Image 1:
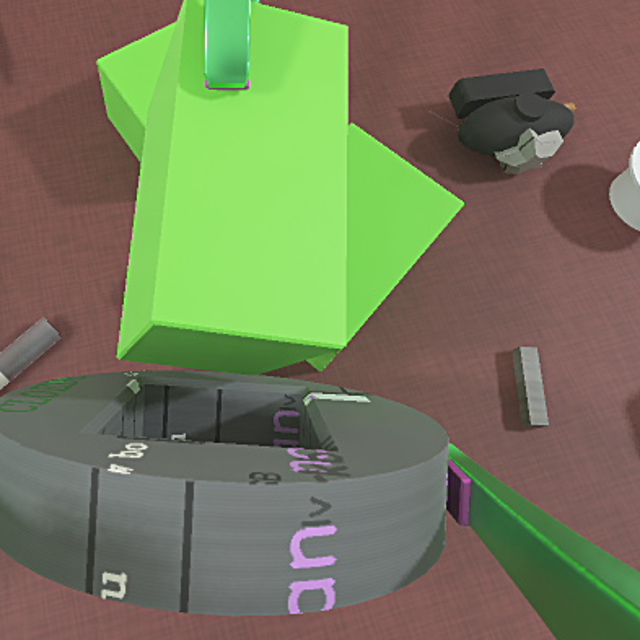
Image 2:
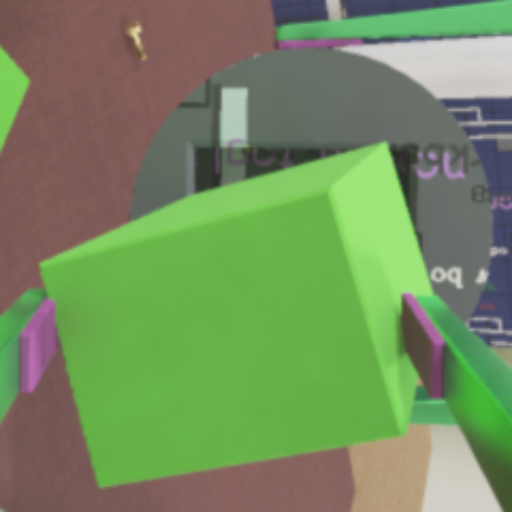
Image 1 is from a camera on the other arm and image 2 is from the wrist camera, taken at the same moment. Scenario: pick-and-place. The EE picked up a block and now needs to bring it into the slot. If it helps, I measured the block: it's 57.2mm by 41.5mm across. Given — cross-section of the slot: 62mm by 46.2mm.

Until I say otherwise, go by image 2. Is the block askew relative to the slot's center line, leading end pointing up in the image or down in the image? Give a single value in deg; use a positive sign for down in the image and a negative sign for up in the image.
1
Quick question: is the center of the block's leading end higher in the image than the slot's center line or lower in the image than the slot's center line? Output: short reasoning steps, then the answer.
Leading end at (306, 243), slot at (301, 229)
Gap along the axis ≈ 12.1 mm
Pushed straight in, it lands at (302, 233)
Its miss has a component of 3.6 px down in the image
Scale that way ≈ 3.49 px/mm
Offset = 3.6 / 3.49 = 1.0 mm
=> Lower
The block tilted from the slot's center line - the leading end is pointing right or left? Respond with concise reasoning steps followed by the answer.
Leading end at (306, 243)
50 mm back along its center line: (257, 294)
If it were straight, that would be at (327, 301)
The difference has a component of 69.0 px left
At about 4.77 px/mm, that's 69.0 / 4.77 = 14.5 mm
Its rear end leans asin(14.5 / 50) = 17° that way, so its leading end points right
=> Right
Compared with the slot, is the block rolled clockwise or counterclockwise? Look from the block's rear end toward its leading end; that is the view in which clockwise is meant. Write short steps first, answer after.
Across its leading end, its midline runs from (285, 172) to (328, 316)
Matched to the slot, that would run from (308, 169) to (305, 317)
So it's rolled about 18° counterclockwise
=> Counterclockwise
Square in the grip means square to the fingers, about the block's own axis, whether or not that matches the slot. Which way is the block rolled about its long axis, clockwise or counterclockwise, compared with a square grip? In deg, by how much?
Counterclockwise, 18°
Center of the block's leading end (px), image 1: (214, 355)
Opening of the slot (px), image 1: (216, 404)
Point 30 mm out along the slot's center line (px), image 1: (221, 282)
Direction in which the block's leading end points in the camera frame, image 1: [-0.08, 0.94, -0.32]
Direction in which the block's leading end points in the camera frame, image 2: [0.29, 0.00, 0.96]
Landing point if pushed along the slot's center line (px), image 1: (211, 405)
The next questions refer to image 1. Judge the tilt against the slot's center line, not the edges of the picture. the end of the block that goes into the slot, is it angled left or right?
left
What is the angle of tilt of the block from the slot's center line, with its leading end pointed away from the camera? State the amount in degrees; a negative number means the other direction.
-17
